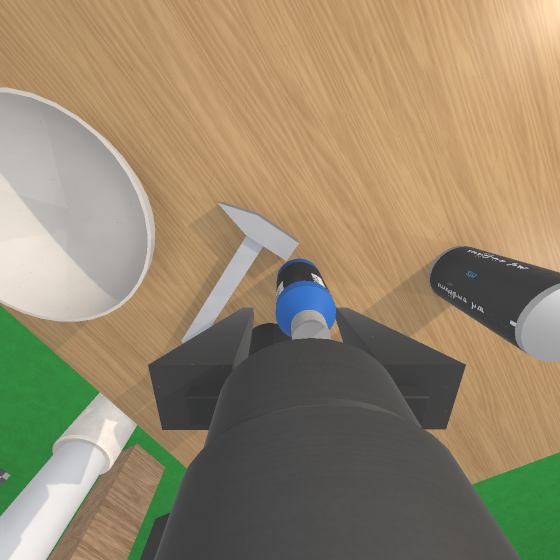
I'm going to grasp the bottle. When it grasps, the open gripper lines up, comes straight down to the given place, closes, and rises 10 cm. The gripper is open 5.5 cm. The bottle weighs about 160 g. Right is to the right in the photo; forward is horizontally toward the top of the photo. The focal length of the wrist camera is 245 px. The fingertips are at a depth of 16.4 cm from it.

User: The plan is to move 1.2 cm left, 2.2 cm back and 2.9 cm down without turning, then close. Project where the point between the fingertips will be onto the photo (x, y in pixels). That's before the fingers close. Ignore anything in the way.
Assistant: (277, 320)

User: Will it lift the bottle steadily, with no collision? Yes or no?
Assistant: No
